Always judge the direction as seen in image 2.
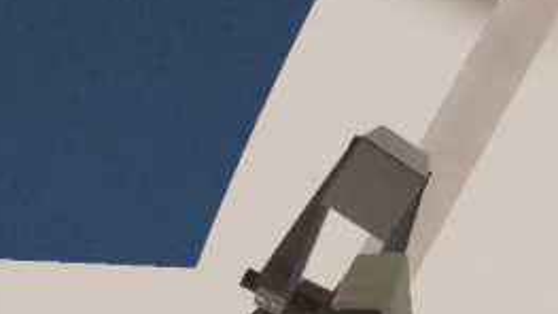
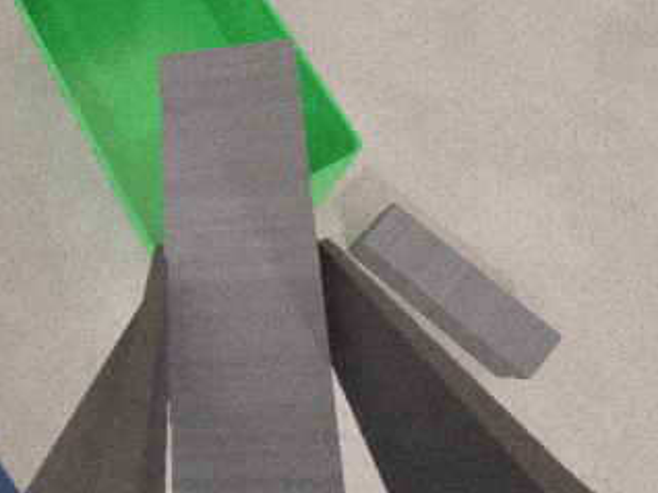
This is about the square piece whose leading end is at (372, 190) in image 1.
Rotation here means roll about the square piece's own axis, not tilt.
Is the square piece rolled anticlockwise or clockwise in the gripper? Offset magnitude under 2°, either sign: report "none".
Anticlockwise
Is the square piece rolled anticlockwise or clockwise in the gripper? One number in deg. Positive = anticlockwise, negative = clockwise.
7.0
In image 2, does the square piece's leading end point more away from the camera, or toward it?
Away
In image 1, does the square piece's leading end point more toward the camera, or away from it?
Toward
